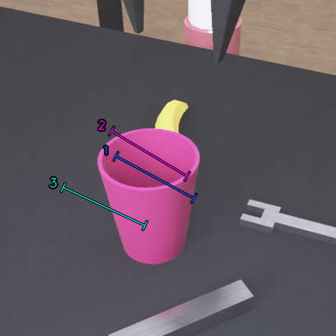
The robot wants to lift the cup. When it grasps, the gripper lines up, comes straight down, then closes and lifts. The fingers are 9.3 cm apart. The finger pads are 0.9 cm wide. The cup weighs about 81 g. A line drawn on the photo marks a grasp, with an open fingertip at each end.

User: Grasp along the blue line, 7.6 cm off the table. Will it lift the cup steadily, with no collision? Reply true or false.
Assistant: true
